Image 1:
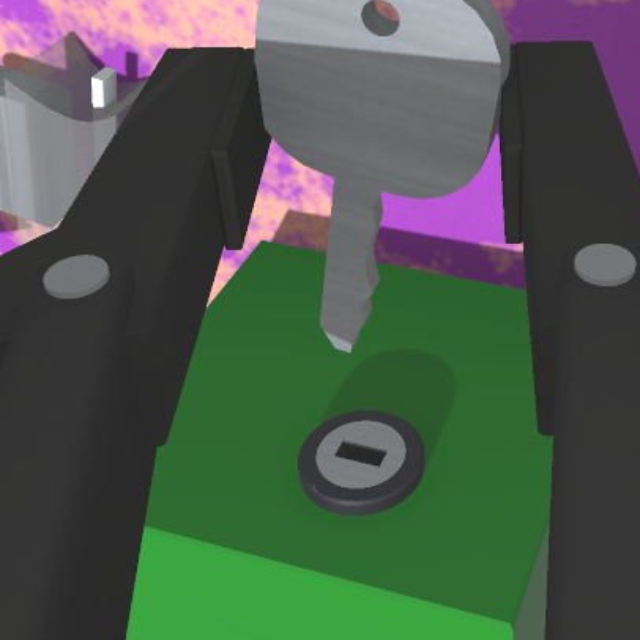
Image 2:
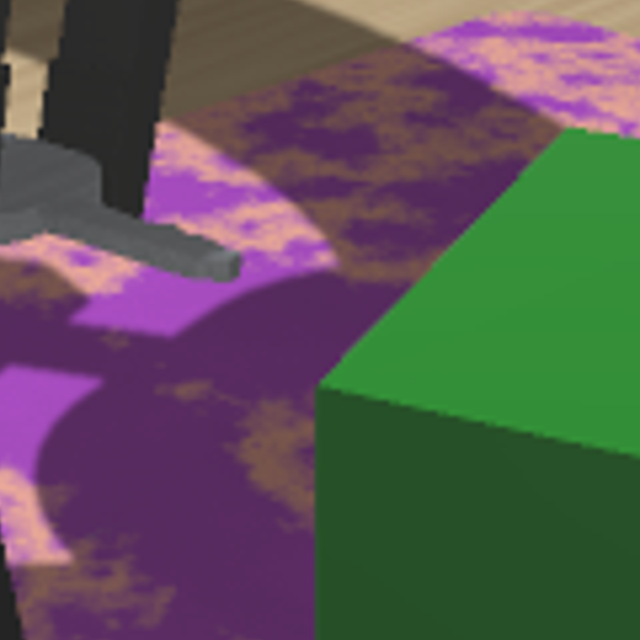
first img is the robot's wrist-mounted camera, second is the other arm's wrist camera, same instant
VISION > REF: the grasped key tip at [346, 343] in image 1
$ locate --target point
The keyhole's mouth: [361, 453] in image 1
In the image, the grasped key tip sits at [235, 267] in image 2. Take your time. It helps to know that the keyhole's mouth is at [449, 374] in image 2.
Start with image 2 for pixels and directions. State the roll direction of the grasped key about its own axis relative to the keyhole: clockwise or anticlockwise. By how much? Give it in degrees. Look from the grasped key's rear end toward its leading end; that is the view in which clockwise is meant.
3° anticlockwise
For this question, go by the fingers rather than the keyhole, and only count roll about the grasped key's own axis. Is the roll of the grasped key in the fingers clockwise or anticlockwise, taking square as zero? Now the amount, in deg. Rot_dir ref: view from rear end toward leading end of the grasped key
16° clockwise
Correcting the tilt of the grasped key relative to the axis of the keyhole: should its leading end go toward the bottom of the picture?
no
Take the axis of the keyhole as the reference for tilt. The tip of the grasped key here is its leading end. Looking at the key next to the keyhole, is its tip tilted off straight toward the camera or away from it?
Its tip is tilted off toward the camera.
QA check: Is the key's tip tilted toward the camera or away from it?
The tip is tilted 9° toward the camera.
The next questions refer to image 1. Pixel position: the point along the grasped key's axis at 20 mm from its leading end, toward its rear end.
[362, 216]
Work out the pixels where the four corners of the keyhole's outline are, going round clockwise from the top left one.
[343, 440], [388, 450], [379, 467], [334, 456]
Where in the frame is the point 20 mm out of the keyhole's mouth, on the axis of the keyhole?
[350, 345]
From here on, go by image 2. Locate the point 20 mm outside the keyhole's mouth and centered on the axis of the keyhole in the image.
[276, 336]
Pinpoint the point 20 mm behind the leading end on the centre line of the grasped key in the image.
[97, 223]
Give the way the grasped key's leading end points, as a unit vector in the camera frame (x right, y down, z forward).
[0.87, 0.22, -0.44]
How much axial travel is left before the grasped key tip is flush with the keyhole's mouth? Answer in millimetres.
26 mm
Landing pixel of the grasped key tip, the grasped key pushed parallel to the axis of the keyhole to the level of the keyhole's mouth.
[460, 314]
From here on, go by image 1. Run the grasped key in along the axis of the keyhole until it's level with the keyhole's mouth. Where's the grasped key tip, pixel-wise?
[361, 488]
